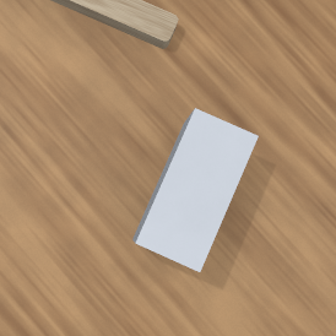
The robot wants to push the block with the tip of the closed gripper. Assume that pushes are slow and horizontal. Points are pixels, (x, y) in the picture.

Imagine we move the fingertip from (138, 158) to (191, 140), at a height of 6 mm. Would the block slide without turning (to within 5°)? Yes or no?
No
